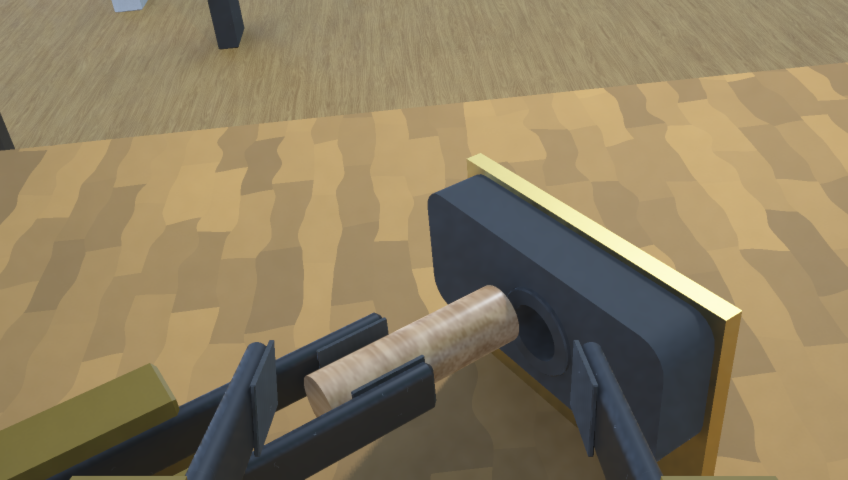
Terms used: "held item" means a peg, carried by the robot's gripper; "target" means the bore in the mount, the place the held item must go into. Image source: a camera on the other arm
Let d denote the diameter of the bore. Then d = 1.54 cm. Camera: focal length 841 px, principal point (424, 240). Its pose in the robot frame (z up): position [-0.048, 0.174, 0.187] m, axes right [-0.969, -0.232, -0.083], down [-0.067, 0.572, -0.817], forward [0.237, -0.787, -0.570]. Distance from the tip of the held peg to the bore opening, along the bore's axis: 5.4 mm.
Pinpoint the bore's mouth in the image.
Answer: (534, 333)
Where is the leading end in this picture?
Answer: (499, 312)
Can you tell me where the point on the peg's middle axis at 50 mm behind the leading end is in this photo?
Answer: (324, 404)
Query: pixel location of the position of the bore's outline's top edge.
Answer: (519, 305)
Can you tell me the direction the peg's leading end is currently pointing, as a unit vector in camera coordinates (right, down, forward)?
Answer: [0.82, -0.37, 0.44]
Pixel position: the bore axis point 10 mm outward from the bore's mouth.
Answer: (502, 350)
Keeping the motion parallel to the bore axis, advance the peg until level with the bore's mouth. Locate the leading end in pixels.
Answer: (516, 304)
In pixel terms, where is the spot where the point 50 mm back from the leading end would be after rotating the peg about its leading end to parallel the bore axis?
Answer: (322, 405)
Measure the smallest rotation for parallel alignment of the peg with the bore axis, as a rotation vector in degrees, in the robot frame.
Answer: [-1, 1, -1]
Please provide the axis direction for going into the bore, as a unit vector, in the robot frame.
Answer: [-0.68, -0.74, 0.00]
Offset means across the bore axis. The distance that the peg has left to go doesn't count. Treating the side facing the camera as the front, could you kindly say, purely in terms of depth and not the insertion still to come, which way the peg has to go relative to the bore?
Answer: Toward the front
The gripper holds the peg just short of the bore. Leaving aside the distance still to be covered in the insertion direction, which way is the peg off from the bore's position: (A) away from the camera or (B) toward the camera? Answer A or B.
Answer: A
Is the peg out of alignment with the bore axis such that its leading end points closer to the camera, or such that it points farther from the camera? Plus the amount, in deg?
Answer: Farther, 1°
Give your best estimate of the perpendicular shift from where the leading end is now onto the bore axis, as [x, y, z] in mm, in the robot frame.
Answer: [-5.0, 4.6, -5.1]
